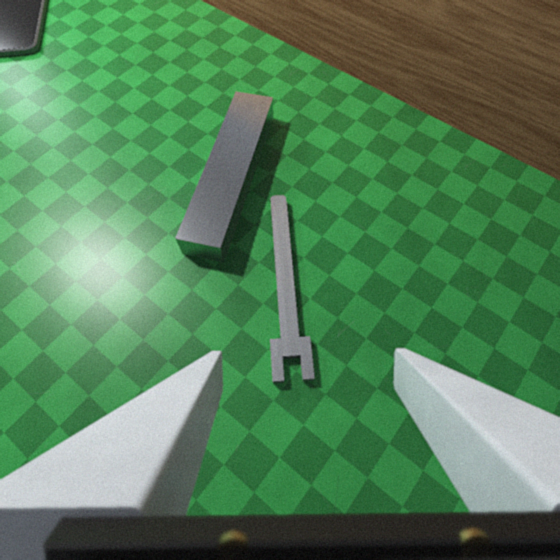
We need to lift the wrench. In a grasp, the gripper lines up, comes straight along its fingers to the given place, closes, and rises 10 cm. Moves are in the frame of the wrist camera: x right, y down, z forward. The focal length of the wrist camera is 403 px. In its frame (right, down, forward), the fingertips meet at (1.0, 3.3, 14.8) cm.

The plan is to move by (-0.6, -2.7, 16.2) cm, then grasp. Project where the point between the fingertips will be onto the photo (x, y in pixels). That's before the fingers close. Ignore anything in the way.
(285, 287)

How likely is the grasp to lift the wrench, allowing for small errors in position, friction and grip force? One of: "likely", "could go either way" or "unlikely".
unlikely
